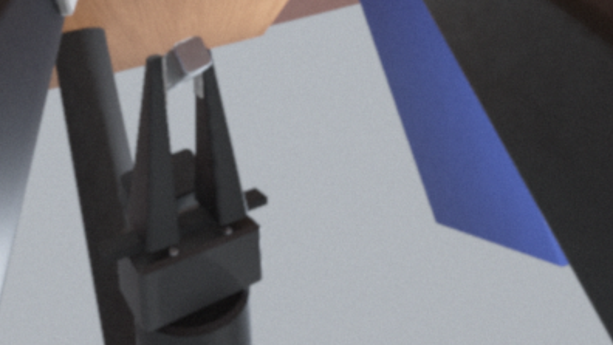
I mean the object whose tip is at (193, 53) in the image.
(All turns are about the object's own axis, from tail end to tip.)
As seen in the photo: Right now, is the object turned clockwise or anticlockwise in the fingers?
Anticlockwise
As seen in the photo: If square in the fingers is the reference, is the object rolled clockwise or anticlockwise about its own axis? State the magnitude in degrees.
Anticlockwise, 12°
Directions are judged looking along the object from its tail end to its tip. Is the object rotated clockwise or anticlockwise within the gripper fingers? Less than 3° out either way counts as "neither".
Clockwise
